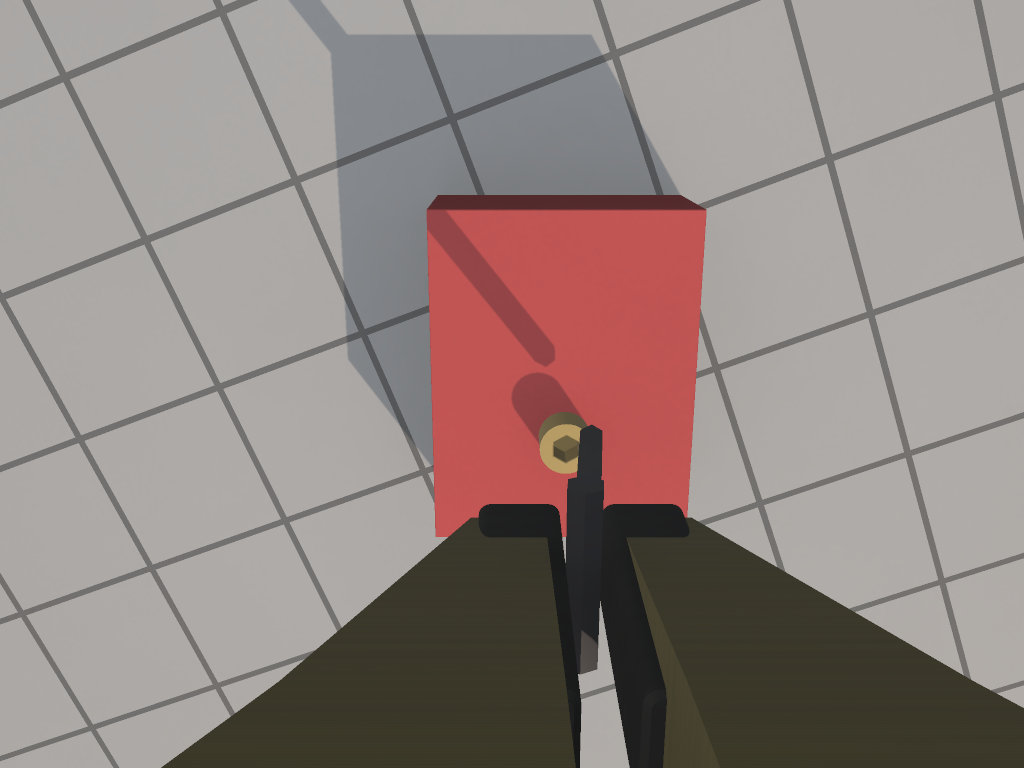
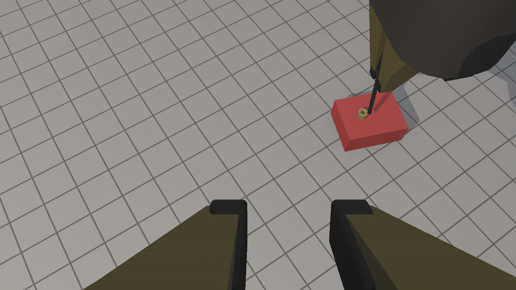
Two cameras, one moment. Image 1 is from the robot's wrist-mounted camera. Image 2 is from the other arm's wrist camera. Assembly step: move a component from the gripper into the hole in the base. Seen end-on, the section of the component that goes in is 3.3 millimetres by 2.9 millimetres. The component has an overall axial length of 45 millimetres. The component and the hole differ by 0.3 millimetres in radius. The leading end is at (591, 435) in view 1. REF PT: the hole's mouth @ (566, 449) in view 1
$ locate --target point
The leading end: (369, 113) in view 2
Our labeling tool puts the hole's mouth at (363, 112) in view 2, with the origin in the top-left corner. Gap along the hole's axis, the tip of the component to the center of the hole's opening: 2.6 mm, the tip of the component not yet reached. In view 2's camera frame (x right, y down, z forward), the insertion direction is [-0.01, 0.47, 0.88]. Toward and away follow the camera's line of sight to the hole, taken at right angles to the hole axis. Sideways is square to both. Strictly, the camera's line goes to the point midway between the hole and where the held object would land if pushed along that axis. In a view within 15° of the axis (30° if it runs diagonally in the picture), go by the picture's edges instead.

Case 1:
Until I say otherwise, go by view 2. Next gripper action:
Swing the component's back end 6° right and 2° to the near side, pivoting on its leading end. Shift the component 0.0042 m left. Then guide it straight in.
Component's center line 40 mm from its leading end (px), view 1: (582, 619)
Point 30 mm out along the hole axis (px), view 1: (582, 557)
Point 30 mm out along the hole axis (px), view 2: (373, 88)
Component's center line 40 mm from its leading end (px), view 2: (378, 76)
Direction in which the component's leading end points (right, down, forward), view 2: [0.07, 0.54, 0.84]
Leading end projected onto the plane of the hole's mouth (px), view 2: (368, 114)
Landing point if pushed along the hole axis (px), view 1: (589, 428)
